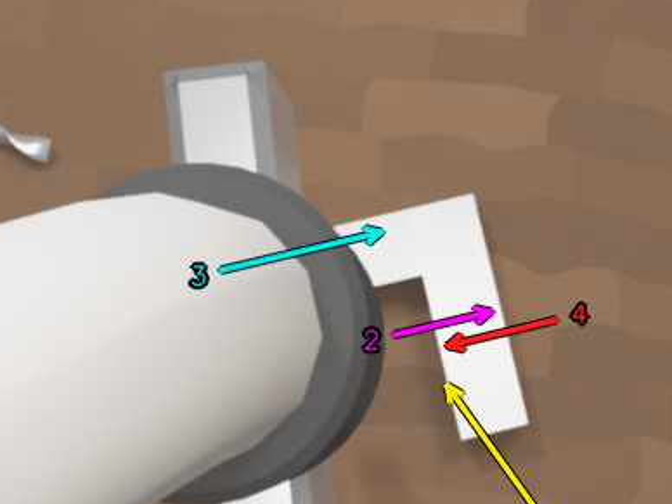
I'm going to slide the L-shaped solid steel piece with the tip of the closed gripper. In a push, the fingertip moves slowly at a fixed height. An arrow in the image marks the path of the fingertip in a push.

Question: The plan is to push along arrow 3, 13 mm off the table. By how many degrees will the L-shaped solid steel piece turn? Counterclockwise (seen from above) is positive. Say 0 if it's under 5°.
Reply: -18
